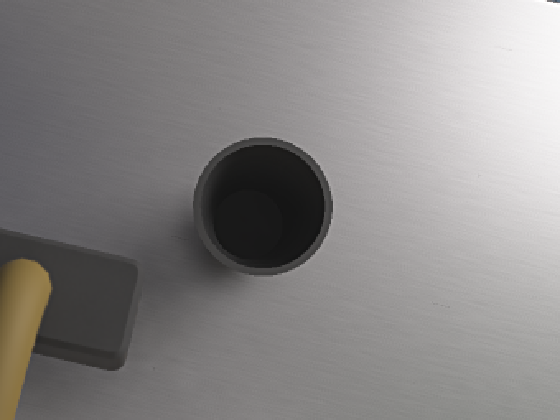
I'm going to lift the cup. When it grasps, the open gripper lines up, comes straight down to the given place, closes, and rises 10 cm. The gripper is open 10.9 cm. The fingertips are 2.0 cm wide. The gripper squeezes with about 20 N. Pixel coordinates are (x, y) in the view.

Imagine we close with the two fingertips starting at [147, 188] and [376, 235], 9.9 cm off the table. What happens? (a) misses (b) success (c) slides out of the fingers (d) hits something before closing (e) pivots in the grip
a
